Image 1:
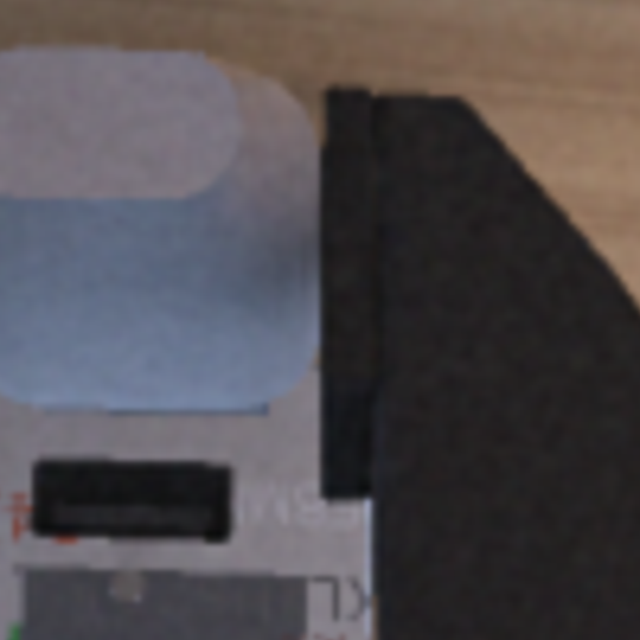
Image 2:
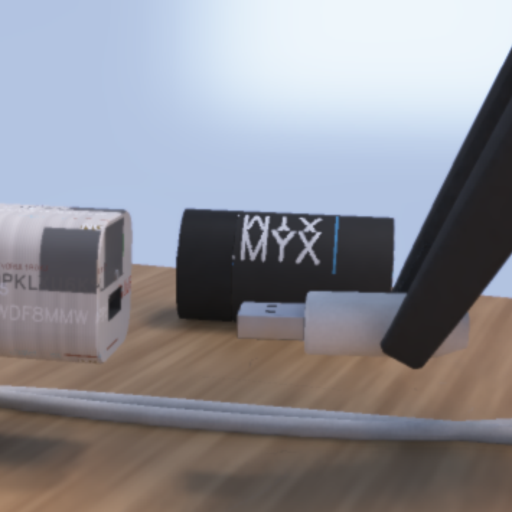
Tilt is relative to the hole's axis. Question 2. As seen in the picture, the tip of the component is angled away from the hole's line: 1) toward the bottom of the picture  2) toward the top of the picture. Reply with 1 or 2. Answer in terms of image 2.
1
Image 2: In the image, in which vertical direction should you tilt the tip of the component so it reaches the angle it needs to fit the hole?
Up
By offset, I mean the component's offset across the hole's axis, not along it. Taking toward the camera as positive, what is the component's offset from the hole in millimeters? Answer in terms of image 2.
2.0 mm
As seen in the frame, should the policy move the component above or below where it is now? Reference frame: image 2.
Above
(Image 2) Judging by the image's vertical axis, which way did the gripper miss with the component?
Down
